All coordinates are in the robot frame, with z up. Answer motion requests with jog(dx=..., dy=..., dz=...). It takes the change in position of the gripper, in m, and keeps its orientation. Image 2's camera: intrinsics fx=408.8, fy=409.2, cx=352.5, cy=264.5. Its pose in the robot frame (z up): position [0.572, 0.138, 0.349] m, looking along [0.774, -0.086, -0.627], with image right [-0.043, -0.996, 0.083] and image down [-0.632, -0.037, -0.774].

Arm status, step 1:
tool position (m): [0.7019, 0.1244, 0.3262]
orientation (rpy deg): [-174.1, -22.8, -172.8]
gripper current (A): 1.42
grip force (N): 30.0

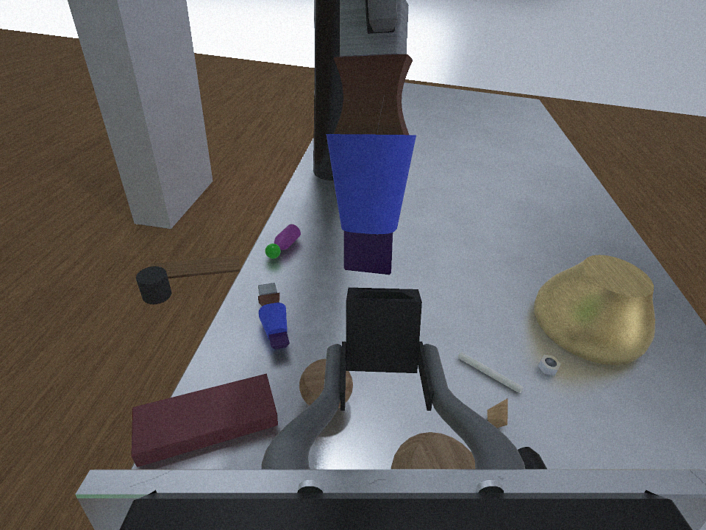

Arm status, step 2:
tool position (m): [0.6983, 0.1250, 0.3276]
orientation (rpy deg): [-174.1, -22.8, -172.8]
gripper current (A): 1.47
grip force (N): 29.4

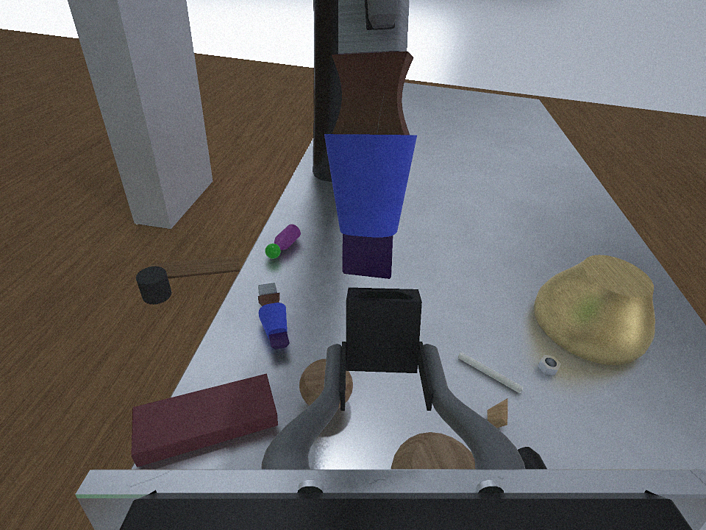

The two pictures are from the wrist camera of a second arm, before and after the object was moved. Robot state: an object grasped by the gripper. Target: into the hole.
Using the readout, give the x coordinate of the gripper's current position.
0.6983 m
